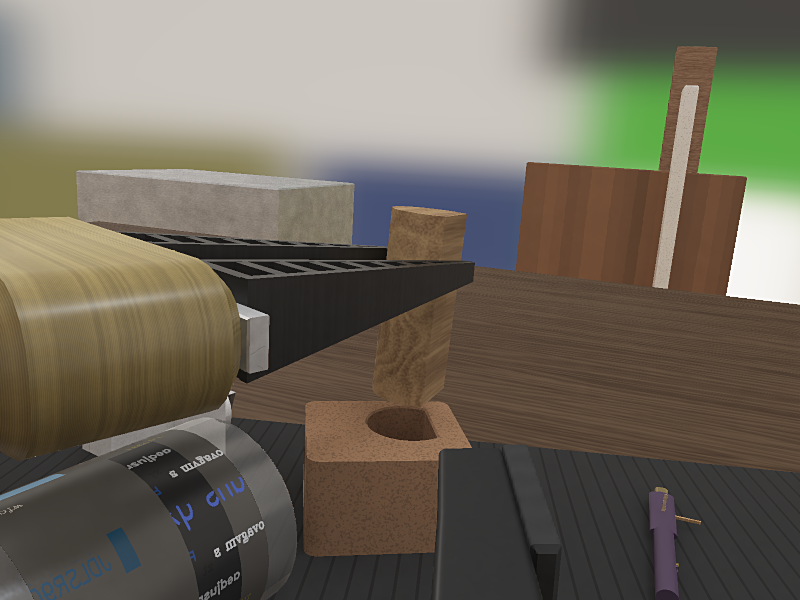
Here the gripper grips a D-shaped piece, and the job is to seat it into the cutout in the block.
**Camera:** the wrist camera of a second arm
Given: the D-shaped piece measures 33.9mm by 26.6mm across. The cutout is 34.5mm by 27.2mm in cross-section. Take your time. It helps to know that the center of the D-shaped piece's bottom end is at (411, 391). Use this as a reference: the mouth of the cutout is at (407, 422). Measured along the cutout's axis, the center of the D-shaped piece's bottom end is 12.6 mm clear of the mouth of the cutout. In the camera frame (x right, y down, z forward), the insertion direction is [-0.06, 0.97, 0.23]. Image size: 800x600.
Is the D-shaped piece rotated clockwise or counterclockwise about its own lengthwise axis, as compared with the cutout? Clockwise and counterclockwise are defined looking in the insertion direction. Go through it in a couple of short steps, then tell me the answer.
Across its leading end, its midline runs from (383, 384) to (441, 398)
Matched to the cutout, that would run from (380, 389) to (442, 393)
So it's rolled about 31° clockwise
Answer: Clockwise
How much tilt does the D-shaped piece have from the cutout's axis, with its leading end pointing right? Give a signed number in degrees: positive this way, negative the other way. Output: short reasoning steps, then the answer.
Leading end at (411, 391)
50 mm back along its center line: (426, 276)
If it were straight, that would be at (419, 275)
The difference has a component of 6.3 px right
At about 2.46 px/mm, that's 6.3 / 2.46 = 2.6 mm
Its upper end leans asin(2.6 / 50) = 3° that way, so its leading end points left
Answer: -3
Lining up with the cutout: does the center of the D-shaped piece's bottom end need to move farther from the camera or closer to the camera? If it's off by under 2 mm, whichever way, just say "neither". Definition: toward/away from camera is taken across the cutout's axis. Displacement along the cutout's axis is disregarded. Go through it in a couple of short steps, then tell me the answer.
Leading end at (411, 391), cutout at (407, 422)
Gap along the axis ≈ 12.6 mm
Pushed straight in, it lands at (409, 419)
Its miss has a component of 3.4 px farther from the camera
Scale that way ≈ 0.95 px/mm
Offset = 3.4 / 0.95 = 3.6 mm
Answer: Closer
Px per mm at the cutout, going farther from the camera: 1.0
